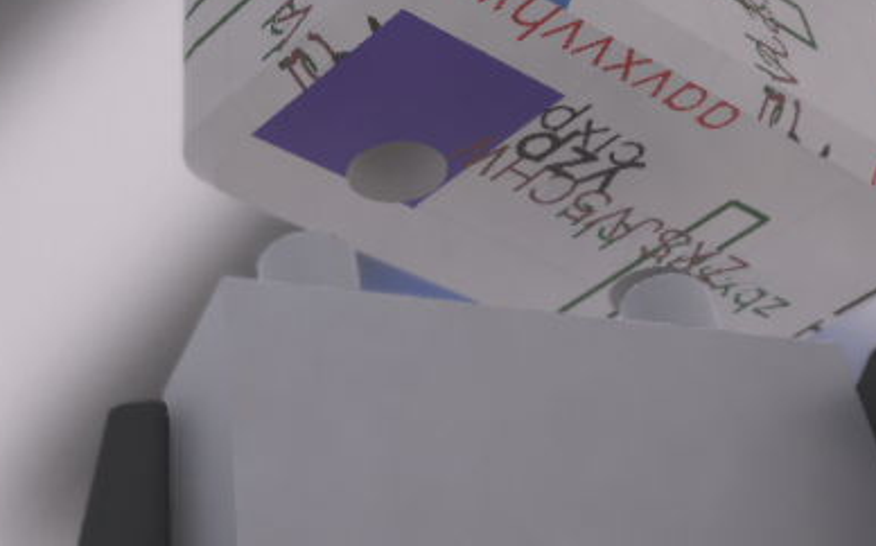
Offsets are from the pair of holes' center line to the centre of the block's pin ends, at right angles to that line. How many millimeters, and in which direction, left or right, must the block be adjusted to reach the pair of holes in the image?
3.6 mm, right

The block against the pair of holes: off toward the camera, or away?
toward the camera

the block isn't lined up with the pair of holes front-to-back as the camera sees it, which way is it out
forward, toward the camera

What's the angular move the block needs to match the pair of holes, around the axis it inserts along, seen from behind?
20 degrees clockwise

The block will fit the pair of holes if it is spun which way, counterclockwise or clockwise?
clockwise

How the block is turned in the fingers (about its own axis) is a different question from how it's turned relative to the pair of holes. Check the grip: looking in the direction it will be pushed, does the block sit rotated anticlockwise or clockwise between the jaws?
It sits rotated clockwise between the jaws.

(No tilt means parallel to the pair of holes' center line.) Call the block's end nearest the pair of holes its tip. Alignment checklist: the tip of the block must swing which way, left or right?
right
